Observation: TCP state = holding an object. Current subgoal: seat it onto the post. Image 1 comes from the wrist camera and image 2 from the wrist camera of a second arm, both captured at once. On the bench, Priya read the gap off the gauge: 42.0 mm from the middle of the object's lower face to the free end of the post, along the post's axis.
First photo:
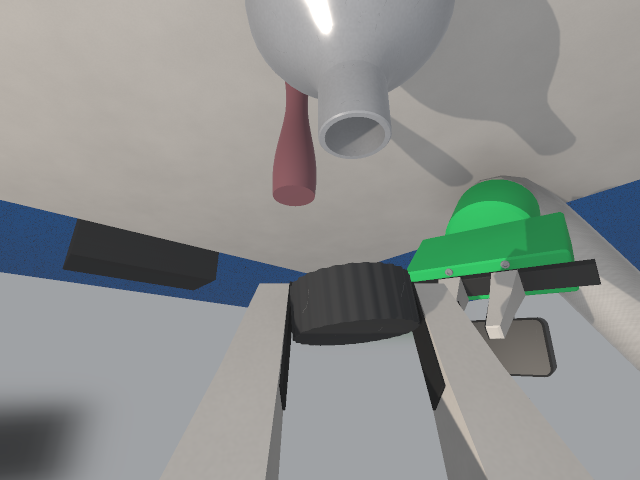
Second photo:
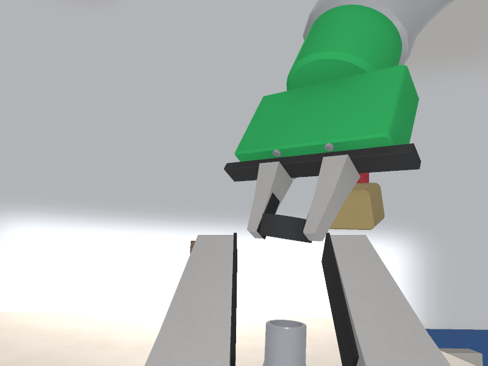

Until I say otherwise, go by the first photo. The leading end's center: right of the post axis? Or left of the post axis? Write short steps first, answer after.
Leading end at (349, 284), post at (354, 138)
Gap along the axis ≈ 42.0 mm
Pushed straight on, it lands at (344, 136)
Its miss has a component of 10.3 px left
Scale that way ≈ 3.63 px/mm
Offset = 10.3 / 3.63 = 2.8 mm
So: left
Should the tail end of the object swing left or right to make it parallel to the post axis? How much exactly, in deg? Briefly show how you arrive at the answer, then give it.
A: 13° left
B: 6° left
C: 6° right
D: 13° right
Leading end at (349, 284)
10 mm back along its center line: (355, 328)
If it were straight, that would be at (350, 329)
The difference has a component of 4.5 px right
At about 4.63 px/mm, that's 4.5 / 4.63 = 1.0 mm
Its tail end leans asin(1.0 / 10) = 6° that way, so its leading end points left
So: B
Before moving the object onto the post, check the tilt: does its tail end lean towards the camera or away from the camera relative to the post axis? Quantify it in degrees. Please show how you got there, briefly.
If it were straight, the object would be seen about 75° from end-on
It's seen about 72° from end-on
Its tail end leans 75 - 72 = 3° towards the camera, so its leading end points away from the camera
So: towards, 3°
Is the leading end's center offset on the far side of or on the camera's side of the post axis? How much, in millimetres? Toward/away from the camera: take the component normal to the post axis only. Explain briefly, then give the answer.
The first photo: leading end at (349, 284), post at (354, 138)
The second photo: leading end at (285, 238), post at (286, 323)
Let g be the gap along the axis, d the offset away from the first photo's camera, and s the offset to the right in the first photo
s ≈ -2.8 mm
In the first photo it looks 32.1 mm out along the axis: 0.78 g + 0.62 d + 0.01 s = 32.1
In the second photo it looks 41.7 mm out along the axis: 0.98 g - 0.17 d - 0.08 s = 41.7
Solving: g = 42.1 mm, d = -1.2 mm
So: camera's side, 1.2 mm
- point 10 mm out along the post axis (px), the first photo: (356, 168)
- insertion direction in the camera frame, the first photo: [0.00, -0.93, 0.38]
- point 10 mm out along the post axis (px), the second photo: (286, 302)
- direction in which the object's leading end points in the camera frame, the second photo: [-0.16, 0.98, -0.13]
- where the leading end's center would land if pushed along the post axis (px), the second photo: (282, 322)
